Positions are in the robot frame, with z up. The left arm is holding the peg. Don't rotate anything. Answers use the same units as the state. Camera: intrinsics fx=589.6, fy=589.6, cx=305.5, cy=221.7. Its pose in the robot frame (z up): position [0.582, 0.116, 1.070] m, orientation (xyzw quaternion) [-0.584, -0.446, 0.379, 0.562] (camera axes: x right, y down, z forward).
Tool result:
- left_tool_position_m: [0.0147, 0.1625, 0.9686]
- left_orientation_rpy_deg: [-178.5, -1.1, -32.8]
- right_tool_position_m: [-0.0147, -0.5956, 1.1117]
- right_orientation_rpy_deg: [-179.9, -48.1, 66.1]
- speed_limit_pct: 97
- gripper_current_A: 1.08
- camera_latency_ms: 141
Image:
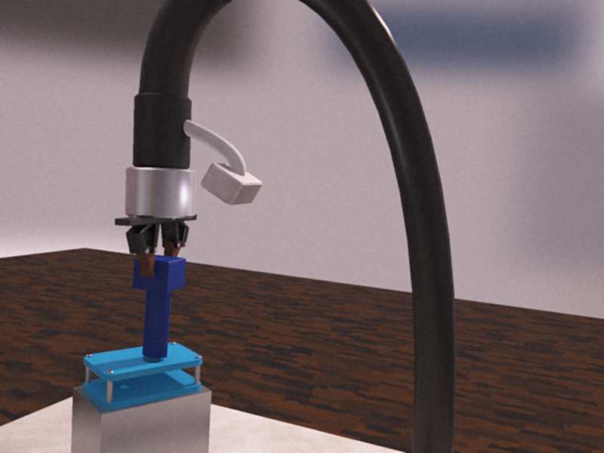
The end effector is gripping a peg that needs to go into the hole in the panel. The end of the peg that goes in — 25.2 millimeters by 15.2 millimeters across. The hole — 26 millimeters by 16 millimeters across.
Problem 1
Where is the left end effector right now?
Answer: [0.0147, 0.1625, 0.9686]
